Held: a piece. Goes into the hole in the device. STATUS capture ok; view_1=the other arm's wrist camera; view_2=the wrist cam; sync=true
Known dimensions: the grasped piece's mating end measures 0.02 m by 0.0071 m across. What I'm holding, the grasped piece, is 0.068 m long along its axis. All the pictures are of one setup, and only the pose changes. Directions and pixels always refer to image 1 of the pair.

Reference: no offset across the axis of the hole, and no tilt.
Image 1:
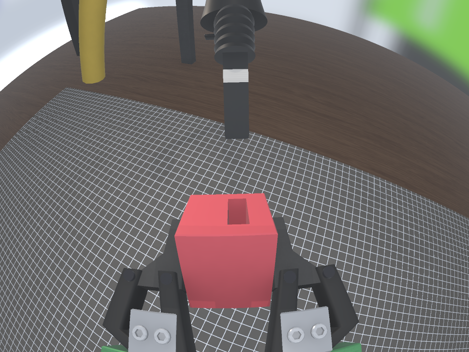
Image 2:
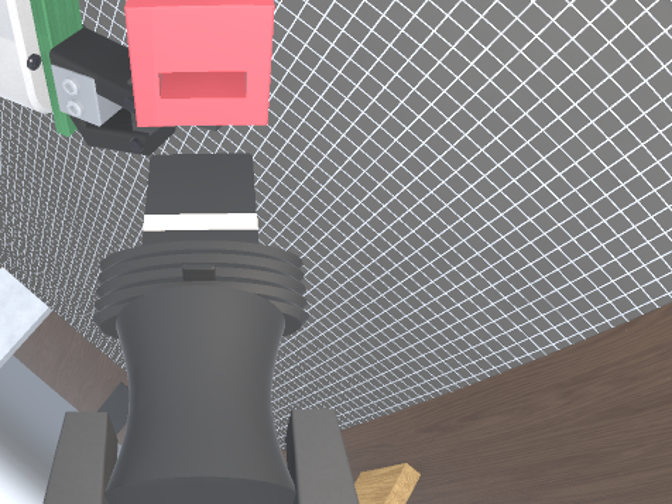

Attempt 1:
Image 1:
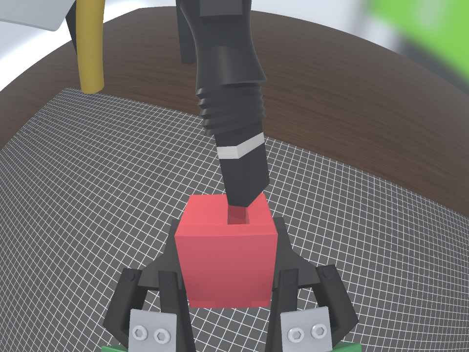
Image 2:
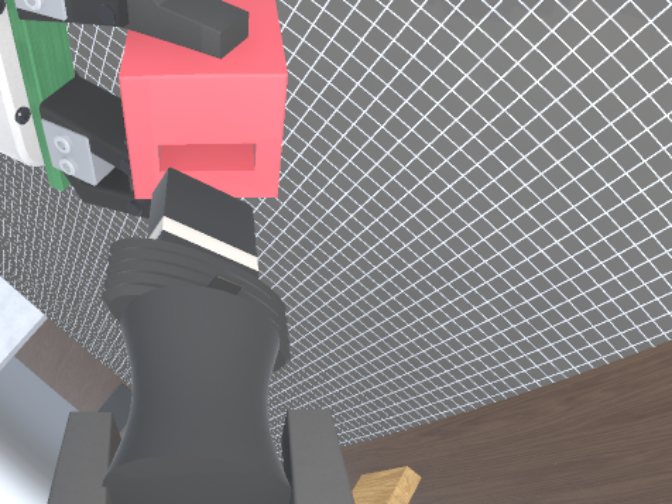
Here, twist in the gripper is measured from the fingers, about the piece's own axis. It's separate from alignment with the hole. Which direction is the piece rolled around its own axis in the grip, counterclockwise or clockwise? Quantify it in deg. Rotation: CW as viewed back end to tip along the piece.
Clockwise, 31°
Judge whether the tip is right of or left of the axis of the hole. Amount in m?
Right, 0.0049 m
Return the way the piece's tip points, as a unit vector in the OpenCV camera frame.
[0.17, 0.93, 0.33]
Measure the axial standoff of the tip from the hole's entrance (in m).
0.0070 m

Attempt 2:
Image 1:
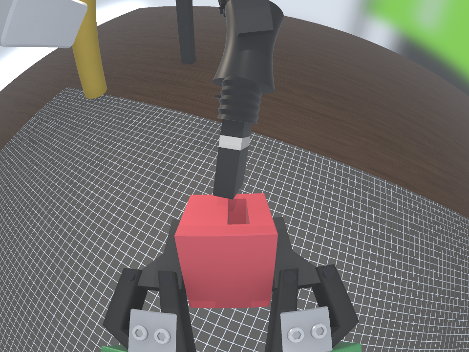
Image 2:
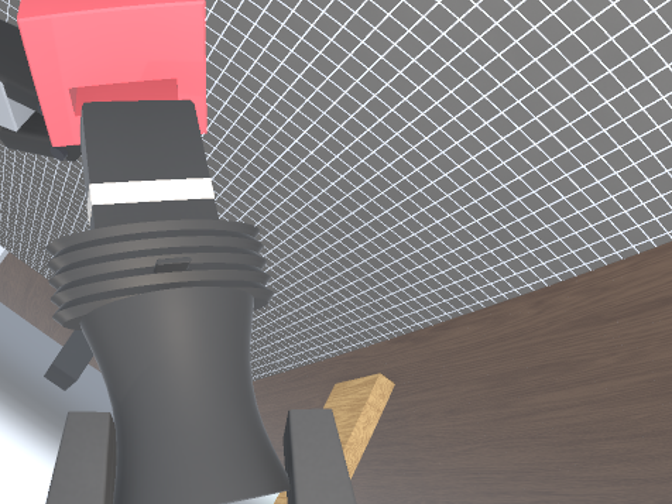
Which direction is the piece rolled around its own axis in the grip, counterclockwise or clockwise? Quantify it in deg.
Clockwise, 14°
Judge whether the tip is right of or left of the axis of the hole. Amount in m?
Left, 0.0030 m
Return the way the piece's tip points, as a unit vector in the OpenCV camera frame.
[-0.14, 0.96, 0.24]
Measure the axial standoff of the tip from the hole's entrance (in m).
0.0074 m

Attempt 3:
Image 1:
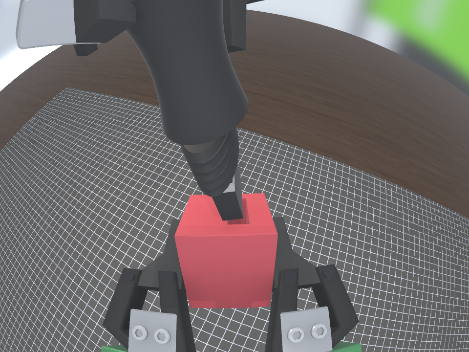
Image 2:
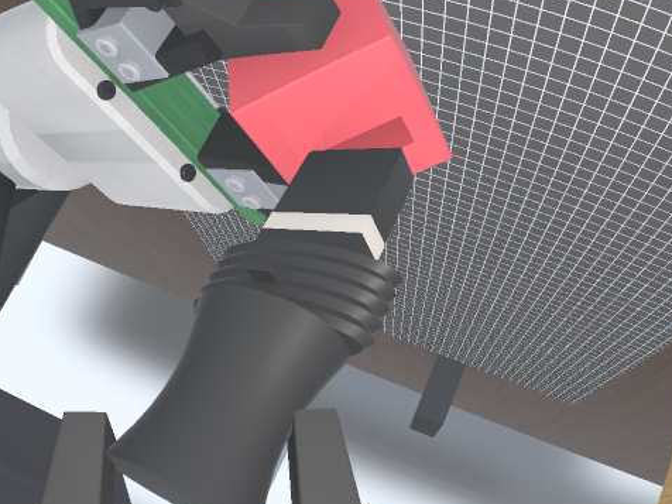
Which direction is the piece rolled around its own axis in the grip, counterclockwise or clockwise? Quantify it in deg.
Counterclockwise, 33°
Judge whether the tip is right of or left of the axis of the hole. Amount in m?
Left, 0.0018 m
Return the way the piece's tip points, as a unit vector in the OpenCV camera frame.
[0.18, 0.64, 0.75]
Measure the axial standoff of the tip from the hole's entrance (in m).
0.0053 m

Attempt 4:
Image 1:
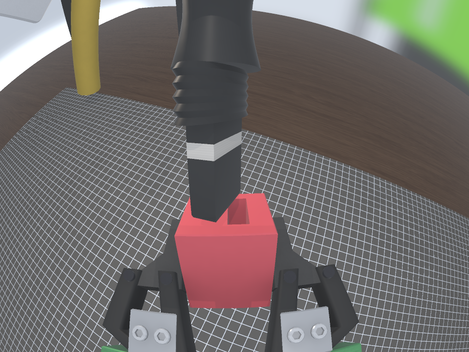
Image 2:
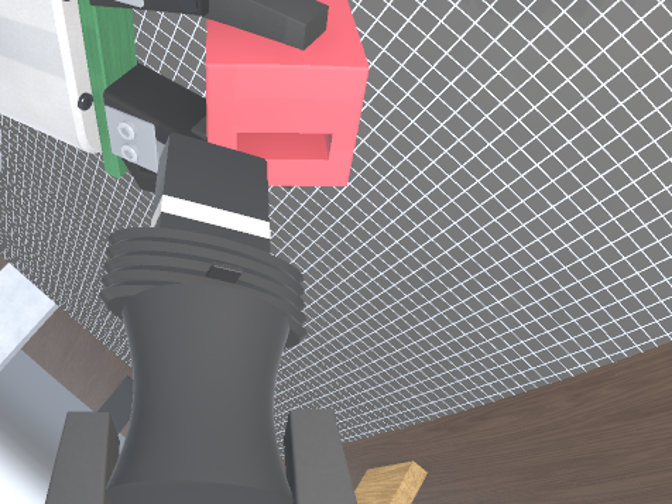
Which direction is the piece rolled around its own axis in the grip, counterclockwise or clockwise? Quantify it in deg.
Clockwise, 21°
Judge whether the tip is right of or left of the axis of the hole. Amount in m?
Left, 0.0064 m
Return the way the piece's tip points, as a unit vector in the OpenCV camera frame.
[-0.01, 0.94, 0.35]
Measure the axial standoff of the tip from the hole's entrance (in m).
0.0103 m
